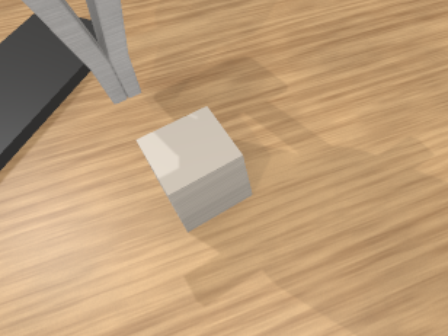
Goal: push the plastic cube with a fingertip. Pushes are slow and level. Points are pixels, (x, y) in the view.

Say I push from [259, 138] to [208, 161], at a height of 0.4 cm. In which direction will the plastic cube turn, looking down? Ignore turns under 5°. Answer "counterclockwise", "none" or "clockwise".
counterclockwise
